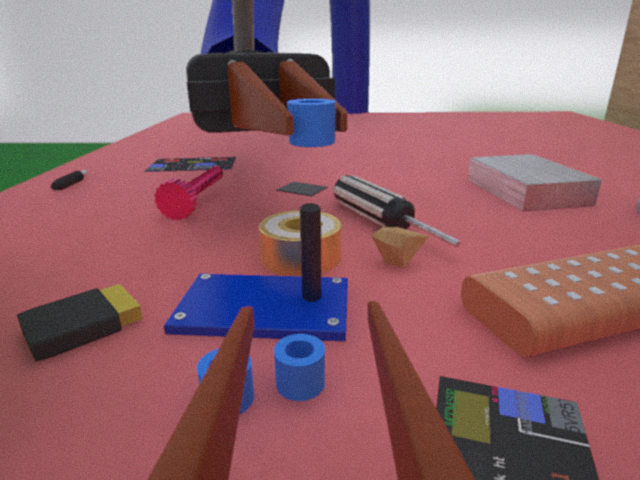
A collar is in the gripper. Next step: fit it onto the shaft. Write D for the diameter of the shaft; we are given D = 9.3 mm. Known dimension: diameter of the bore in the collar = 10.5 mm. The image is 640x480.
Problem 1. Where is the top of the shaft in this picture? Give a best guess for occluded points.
(310, 205)

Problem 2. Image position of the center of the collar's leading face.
(312, 142)

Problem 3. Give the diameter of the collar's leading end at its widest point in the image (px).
46

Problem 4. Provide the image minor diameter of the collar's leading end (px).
9

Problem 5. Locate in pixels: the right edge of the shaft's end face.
(319, 205)

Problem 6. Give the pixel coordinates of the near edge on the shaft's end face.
(310, 208)

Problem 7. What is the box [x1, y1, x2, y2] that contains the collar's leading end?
[289, 138, 335, 147]

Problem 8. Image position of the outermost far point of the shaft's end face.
(310, 203)

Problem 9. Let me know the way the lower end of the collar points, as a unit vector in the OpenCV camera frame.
[0.01, 0.92, 0.40]

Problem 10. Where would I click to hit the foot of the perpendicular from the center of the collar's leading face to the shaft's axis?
(309, 140)

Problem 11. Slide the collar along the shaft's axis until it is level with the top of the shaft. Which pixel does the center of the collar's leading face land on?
(313, 209)

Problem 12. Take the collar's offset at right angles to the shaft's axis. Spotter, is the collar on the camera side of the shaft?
Yes

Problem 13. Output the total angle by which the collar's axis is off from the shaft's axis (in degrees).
0
